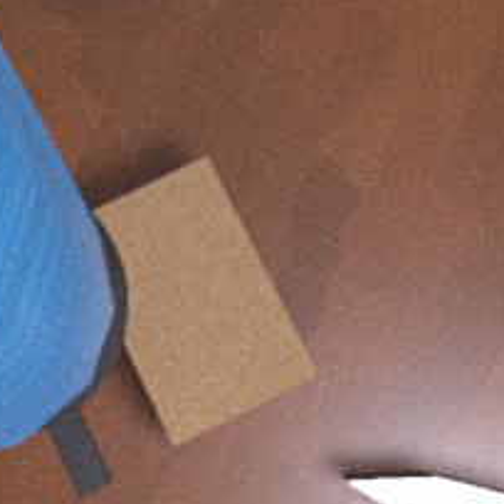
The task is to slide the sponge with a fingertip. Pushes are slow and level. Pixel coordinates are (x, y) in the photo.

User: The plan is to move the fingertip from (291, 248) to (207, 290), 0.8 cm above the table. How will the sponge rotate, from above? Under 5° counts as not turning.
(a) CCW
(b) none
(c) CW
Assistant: b
